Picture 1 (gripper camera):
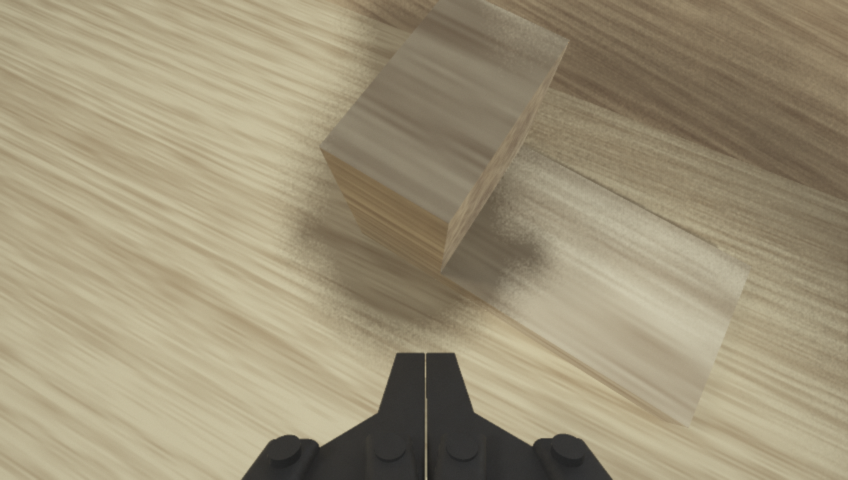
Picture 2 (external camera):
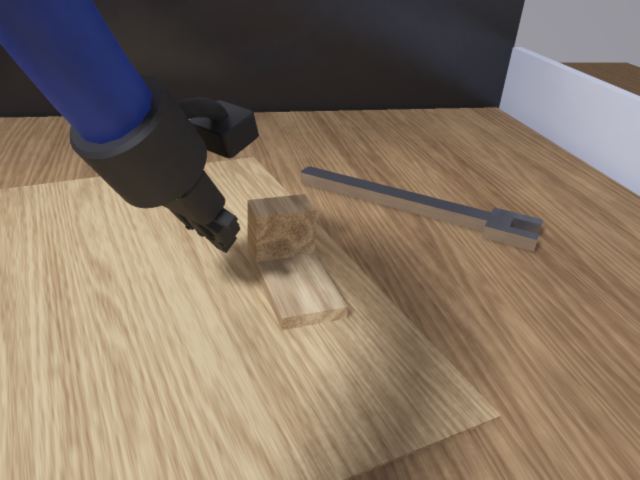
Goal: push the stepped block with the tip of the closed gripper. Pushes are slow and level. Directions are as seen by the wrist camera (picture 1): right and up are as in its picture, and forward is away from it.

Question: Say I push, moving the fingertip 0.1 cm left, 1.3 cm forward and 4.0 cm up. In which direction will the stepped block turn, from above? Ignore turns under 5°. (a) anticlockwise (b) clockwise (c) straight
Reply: b
